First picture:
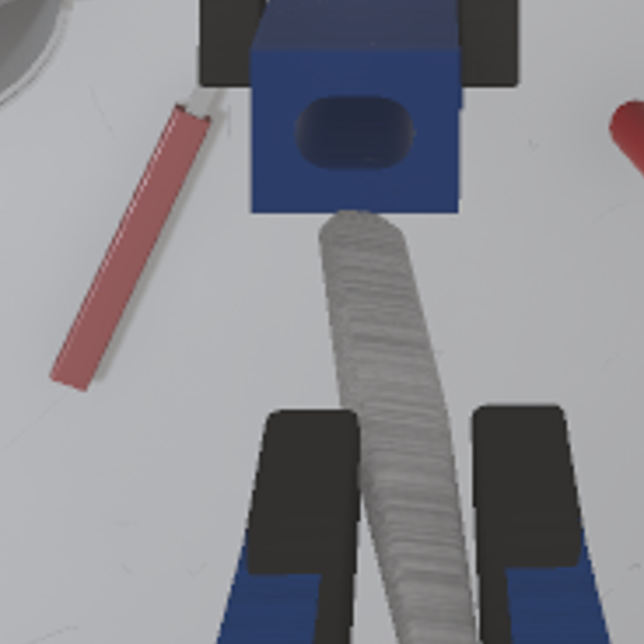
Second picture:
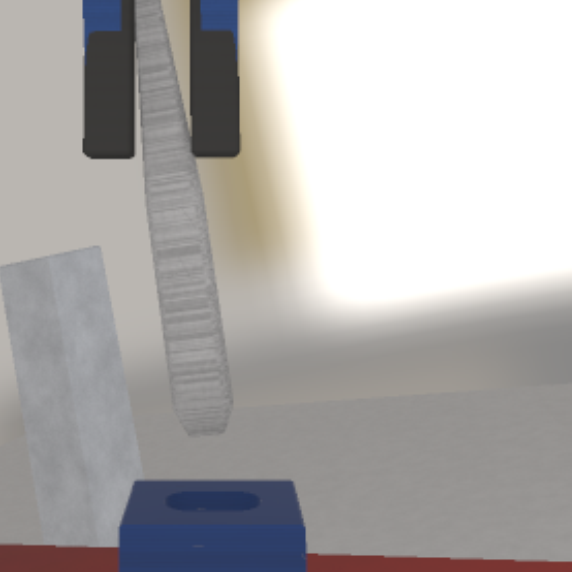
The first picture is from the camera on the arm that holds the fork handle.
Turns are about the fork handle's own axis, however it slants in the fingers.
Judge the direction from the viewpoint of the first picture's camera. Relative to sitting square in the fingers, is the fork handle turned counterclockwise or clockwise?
Clockwise
